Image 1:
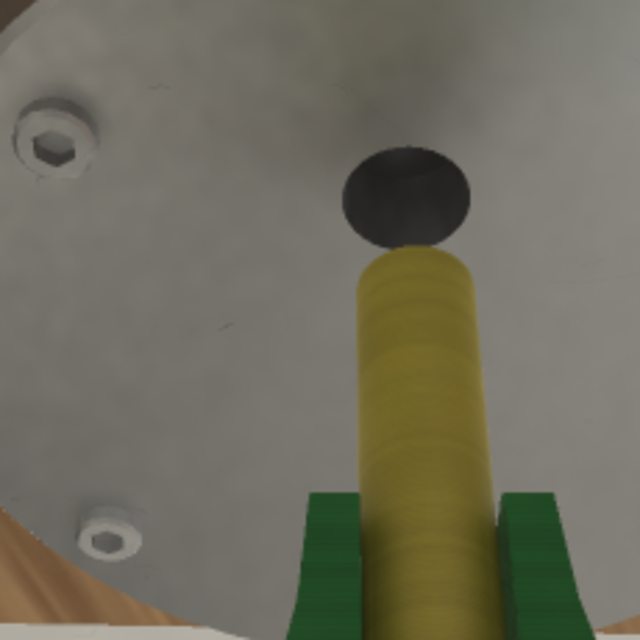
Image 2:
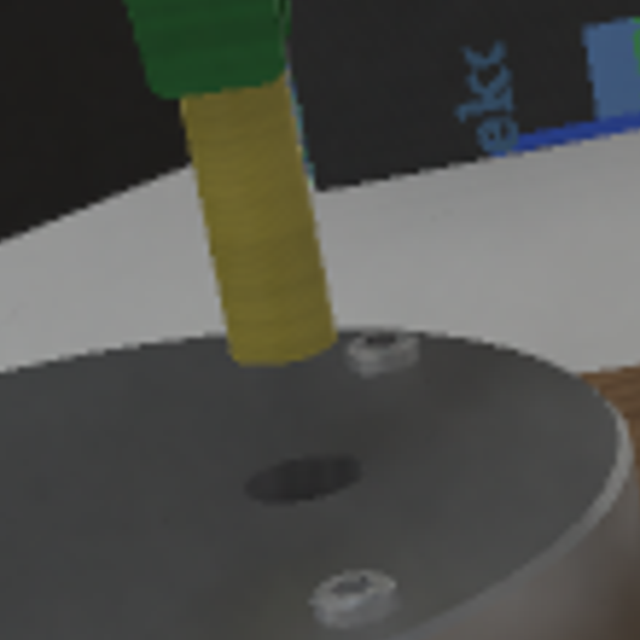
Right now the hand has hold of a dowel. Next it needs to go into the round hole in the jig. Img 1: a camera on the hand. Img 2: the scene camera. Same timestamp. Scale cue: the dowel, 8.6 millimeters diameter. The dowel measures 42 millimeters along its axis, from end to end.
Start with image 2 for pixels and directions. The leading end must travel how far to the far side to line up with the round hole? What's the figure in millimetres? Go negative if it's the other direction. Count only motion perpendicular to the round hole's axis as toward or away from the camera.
0
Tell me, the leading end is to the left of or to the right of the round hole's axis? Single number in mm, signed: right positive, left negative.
1
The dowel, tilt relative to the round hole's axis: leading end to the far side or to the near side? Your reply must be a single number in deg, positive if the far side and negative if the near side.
0.4
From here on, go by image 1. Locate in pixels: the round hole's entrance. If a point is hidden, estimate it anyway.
[406, 200]
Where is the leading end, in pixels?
[415, 292]
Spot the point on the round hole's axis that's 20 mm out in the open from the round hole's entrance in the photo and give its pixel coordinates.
[413, 377]
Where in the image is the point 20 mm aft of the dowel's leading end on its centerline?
[425, 496]
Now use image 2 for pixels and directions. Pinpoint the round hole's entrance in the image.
[304, 478]
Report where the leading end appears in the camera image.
[284, 345]
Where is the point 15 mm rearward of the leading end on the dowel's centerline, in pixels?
[249, 167]
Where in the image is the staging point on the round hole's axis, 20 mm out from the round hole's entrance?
[257, 246]
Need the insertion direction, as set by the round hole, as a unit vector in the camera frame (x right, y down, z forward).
[0.13, 0.91, 0.40]
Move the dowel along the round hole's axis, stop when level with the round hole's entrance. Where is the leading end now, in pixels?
[311, 479]
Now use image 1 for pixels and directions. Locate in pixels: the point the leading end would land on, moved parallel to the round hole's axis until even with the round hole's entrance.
[411, 194]
